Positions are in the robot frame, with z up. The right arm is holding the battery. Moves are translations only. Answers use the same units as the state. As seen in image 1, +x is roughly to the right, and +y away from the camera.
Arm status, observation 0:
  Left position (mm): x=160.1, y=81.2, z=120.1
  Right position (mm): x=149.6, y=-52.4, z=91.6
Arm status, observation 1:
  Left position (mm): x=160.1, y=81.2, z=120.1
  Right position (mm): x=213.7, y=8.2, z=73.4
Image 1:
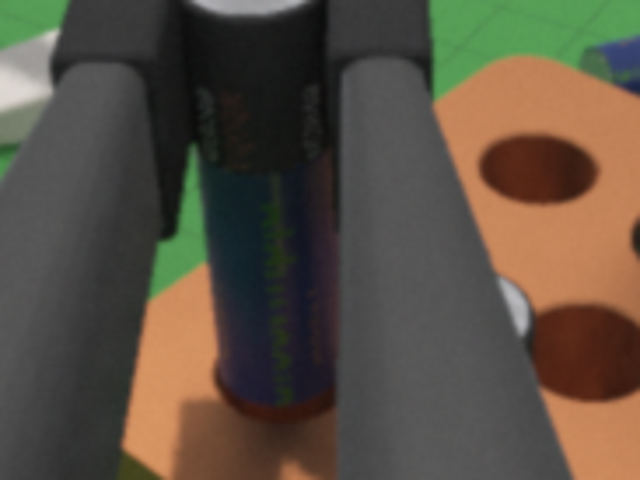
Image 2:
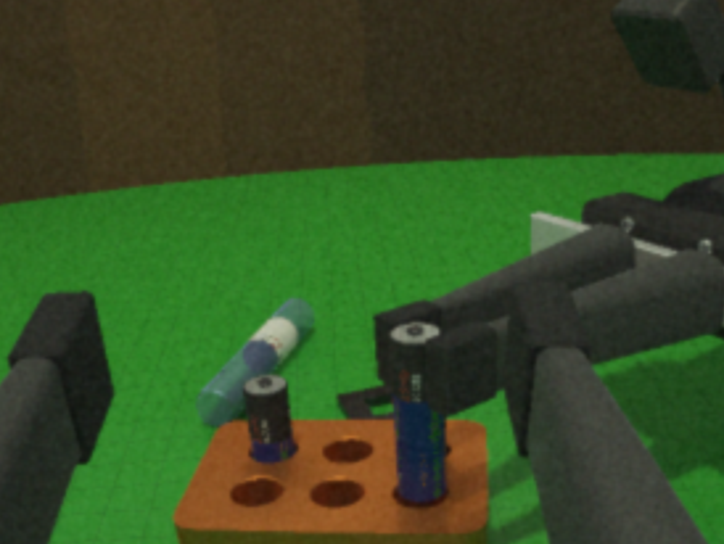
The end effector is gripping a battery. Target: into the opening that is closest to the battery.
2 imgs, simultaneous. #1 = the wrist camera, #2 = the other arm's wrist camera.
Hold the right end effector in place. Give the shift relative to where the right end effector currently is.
x=0.0, y=0.0, z=0.0

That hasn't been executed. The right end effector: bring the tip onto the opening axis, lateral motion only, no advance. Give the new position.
x=214.2, y=8.5, z=73.4
